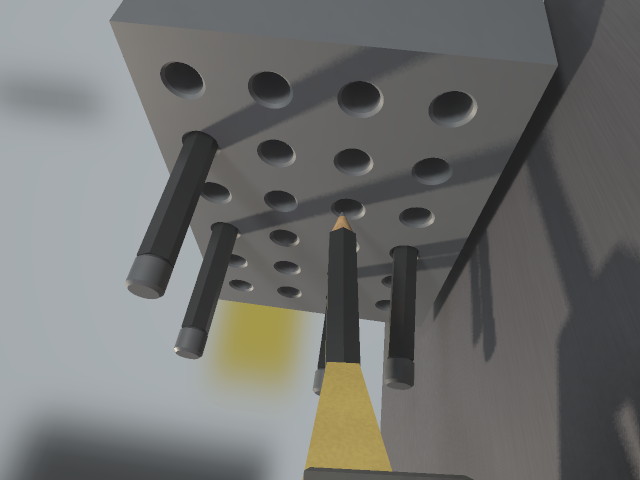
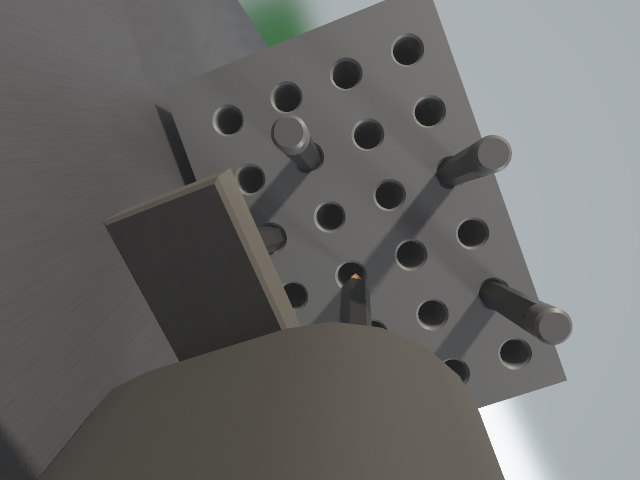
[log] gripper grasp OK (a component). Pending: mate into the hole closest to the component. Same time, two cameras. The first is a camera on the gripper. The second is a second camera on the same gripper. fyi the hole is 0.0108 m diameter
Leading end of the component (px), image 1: (342, 213)
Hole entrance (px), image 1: (348, 209)
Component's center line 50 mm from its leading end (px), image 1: (342, 323)
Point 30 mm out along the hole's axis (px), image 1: (338, 281)
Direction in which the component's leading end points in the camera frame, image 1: [0.04, -0.67, 0.74]
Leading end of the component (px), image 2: (355, 274)
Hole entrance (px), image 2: (351, 276)
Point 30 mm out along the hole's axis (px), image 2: (350, 287)
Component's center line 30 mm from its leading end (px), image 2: (355, 310)
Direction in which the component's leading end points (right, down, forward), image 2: [0.07, -0.33, 0.94]
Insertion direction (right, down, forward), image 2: [0.07, -0.05, 1.00]
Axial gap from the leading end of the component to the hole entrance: 2 mm
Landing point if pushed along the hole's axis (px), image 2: (355, 274)
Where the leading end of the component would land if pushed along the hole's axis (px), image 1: (342, 209)
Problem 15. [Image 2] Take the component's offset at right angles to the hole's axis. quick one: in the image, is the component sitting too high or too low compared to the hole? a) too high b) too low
a
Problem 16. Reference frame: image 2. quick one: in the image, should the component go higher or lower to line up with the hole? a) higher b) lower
b
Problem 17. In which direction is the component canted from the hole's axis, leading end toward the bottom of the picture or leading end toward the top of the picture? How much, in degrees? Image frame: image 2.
Up, 16 deg
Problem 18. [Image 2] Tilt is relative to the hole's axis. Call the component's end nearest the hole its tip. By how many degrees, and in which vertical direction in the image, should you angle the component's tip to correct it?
16° down
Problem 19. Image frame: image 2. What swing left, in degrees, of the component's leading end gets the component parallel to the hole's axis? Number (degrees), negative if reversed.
0
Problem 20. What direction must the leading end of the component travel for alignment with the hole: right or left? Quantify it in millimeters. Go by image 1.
Right, 2 mm
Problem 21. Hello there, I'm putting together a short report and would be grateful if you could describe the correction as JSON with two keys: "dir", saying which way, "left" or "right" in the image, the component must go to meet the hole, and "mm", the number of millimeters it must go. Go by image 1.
{"dir": "right", "mm": 2}
